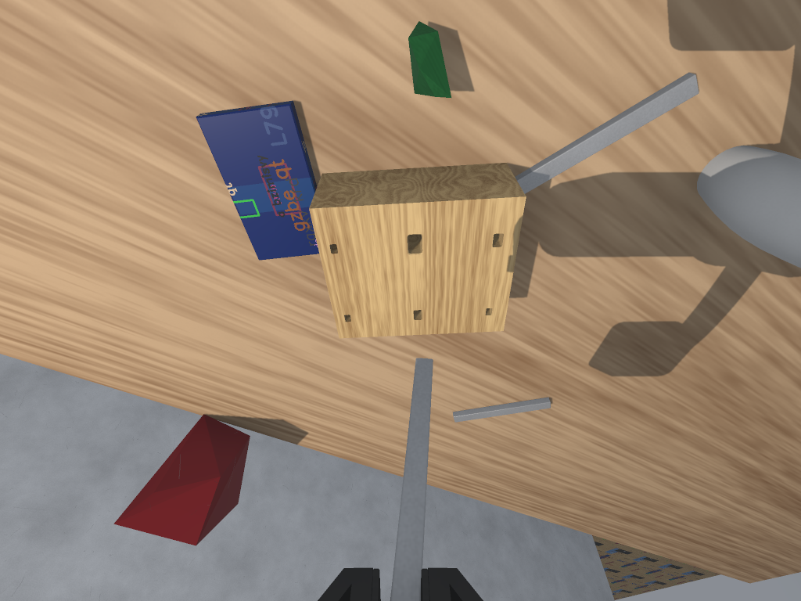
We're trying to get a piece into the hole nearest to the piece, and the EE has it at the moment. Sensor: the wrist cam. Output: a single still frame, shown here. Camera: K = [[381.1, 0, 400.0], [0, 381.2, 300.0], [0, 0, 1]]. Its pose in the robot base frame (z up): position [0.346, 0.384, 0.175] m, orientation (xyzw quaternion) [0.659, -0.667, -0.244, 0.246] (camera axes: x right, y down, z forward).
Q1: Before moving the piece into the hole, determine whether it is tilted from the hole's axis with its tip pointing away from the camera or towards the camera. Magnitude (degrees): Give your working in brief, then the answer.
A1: If it were straight, the piece would be seen about 51° from end-on
It's seen about 44° from end-on
Its back end leans 51 - 44 = 7° towards the camera, so its tip points away from the camera
Answer: 7 deg away
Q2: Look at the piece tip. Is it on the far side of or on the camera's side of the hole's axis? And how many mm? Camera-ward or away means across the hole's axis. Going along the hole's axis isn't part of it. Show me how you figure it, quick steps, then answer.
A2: Tip at (424, 368), hole at (415, 244)
Gap along the axis ≈ 68.4 mm
Pushed straight in, it lands at (415, 242)
Its miss has a component of 1.9 px towards the camera
Scale that way ≈ 1.99 px/mm
Offset = 1.9 / 1.99 = 1.0 mm
Answer: 1.0 mm to the camera's side
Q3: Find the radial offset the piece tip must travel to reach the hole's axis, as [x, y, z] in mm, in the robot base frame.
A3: [-0.9, 0.0, 0.0]
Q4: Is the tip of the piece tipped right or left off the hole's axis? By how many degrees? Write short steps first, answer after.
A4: Tip at (424, 368)
50 mm back along its center line: (408, 560)
If it were straight, that would be at (437, 573)
The difference has a component of 27.4 px left
At about 5.32 px/mm, that's 27.4 / 5.32 = 5.2 mm
Its back end leans asin(5.2 / 50) = 6° that way, so its tip points right
Answer: 6 deg right
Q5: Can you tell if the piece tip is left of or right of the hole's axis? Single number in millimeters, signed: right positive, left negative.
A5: +0.1
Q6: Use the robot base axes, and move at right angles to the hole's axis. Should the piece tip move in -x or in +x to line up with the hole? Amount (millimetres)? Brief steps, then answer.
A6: Move right ≈ -0.1 mm, along [0.07, -1.00, 0.00]
Move away from the camera ≈ 0.9 mm, along [-1.00, -0.07, 0.00]
x: -0.1 × 0.07 + 0.9 × -1.0 = -0.9 mm
Answer: 0.9 mm -x
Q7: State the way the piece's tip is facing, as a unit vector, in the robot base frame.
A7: [-0.11, -0.11, -0.99]
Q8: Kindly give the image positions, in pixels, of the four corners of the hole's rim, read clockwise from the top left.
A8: (407, 235), (422, 234), (422, 253), (408, 254)
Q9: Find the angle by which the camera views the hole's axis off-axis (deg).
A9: 32
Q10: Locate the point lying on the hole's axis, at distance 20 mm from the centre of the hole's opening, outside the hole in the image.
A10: (417, 272)
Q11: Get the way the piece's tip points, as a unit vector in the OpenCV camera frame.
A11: [0.11, -0.56, 0.82]
